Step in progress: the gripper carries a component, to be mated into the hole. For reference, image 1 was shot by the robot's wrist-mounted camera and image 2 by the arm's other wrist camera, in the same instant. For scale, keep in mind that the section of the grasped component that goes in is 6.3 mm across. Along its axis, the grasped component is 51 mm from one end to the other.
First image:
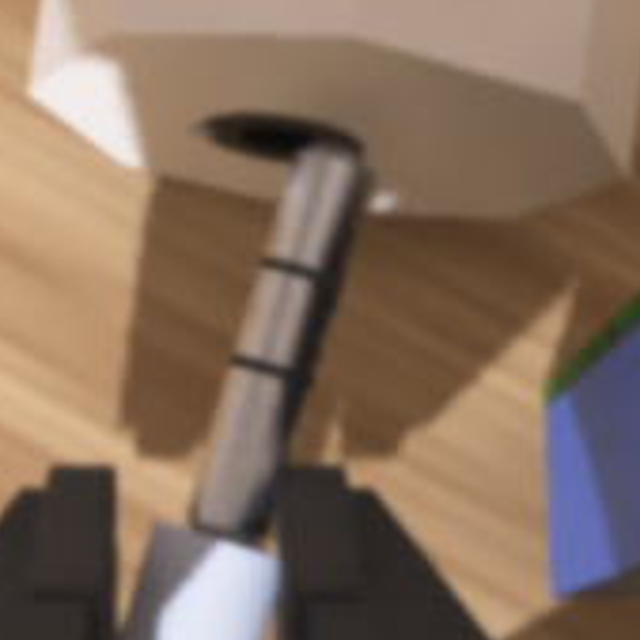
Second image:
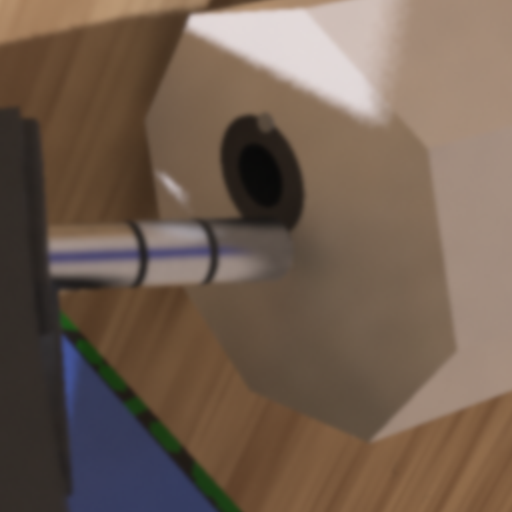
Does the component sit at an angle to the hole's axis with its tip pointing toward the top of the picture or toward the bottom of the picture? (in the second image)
down
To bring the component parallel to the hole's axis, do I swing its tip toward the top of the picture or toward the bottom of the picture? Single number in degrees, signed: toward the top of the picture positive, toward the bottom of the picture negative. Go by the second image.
11
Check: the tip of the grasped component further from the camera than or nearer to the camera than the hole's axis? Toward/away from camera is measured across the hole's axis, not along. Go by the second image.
nearer
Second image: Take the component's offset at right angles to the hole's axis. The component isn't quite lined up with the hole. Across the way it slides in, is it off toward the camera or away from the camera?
toward
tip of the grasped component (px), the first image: [340, 152]
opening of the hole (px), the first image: [282, 139]
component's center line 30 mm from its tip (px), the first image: [221, 539]
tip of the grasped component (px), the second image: [279, 248]
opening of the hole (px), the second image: [260, 175]
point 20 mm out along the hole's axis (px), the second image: [93, 218]
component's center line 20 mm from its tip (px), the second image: [98, 255]
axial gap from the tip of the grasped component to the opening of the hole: 2.2 mm
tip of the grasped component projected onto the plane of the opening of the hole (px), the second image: [297, 242]
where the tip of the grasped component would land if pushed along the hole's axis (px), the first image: [344, 123]
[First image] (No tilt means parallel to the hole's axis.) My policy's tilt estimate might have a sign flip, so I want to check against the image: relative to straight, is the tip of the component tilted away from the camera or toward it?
The tip is tilted toward the camera.
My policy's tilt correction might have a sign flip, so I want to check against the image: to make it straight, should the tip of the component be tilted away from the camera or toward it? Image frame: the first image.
The tip should be tilted away from the camera.
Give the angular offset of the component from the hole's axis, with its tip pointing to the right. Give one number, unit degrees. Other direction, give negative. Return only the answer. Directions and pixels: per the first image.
9
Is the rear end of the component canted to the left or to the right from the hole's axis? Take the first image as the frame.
left
